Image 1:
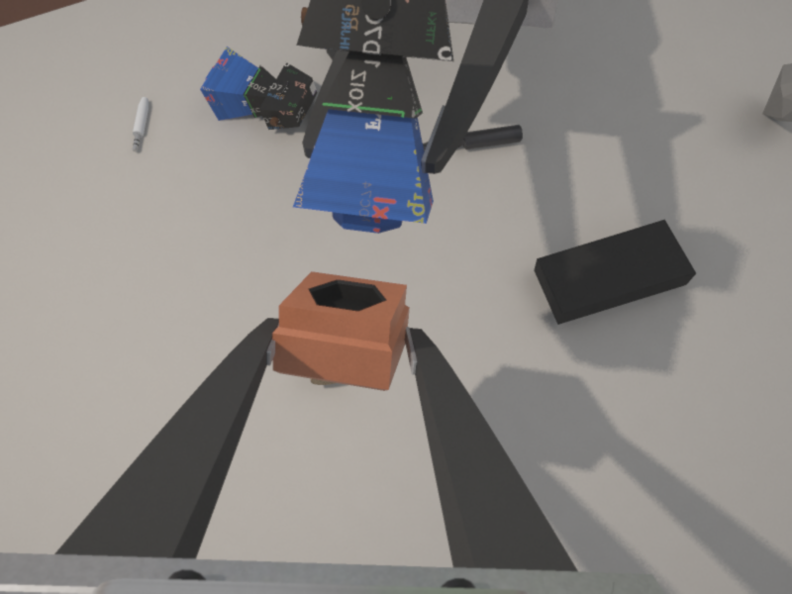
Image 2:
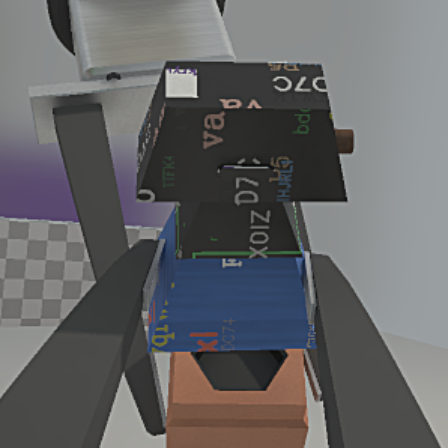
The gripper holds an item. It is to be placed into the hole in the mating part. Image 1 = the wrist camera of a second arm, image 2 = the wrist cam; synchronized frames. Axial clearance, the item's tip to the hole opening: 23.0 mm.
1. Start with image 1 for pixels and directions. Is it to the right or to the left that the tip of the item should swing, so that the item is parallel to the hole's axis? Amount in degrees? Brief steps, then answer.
Tip at [366, 223]
50 mm back along its center line: [379, 49]
If it were straight, that would be at [376, 49]
The difference has a component of 2.3 px to the right
At about 3.59 px/mm, that's 2.3 / 3.59 = 0.6 mm
Its tail end leans asin(0.6 / 50) = 1° that way, so its tip points to the left
Answer: 1° right
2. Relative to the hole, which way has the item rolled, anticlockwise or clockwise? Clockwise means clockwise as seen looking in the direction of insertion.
anticlockwise
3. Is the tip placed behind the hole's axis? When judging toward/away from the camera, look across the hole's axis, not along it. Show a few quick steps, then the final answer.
Image 1: tip at [366, 223], hole at [347, 294]
Image 2: tip at [229, 314], hole at [239, 354]
Let g be the gap along the axis, d the offset away from image 1's camera, and s the offset to the right in image 1
s ≈ 5.0 mm
In image 1 it looks 22.5 mm out along the axis: 0.92 g + 0.39 d - 0.01 s = 22.5
In image 2 it looks 9.2 mm out along the axis: 0.58 g - 0.77 d - 0.26 s = 9.2
Solving: g = 23.0 mm, d = 3.7 mm
Answer: yes
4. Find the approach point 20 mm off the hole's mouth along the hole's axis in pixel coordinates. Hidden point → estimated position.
[349, 235]
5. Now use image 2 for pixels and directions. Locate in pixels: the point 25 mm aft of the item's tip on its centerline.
[234, 246]
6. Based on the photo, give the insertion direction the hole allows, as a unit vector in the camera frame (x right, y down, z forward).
[-0.11, 0.71, 0.70]
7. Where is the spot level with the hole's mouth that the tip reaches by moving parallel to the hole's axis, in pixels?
[224, 368]
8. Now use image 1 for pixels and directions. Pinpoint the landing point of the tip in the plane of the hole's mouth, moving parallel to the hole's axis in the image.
[362, 290]
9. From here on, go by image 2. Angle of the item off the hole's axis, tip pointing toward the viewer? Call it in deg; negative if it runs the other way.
-1
